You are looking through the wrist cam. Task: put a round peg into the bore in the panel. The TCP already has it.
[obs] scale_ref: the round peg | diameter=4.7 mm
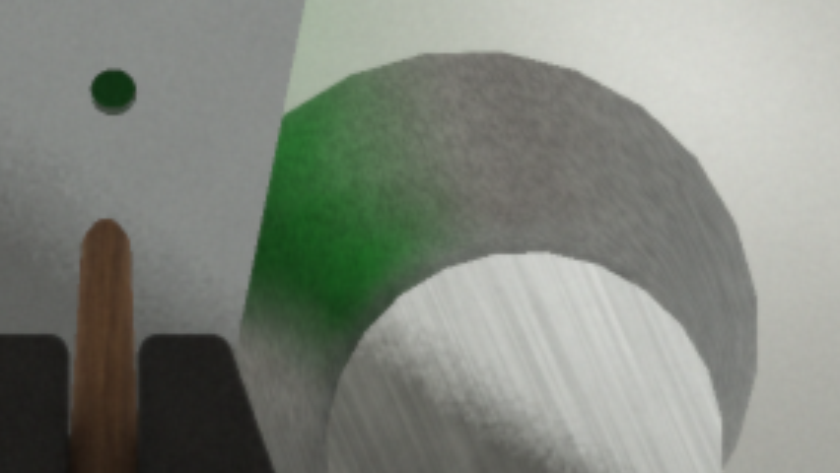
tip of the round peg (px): (106, 234)
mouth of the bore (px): (113, 92)
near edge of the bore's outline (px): (113, 69)
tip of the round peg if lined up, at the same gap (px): (116, 234)
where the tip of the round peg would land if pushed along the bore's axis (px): (105, 92)
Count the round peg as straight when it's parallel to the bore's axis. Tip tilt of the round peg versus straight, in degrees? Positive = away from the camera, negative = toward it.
+4°
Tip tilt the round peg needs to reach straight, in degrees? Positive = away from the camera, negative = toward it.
-4°
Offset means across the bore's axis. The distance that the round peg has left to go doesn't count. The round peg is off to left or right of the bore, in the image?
Left
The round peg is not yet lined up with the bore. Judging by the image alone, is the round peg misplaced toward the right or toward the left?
Toward the left
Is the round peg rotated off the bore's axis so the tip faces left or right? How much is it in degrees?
0°
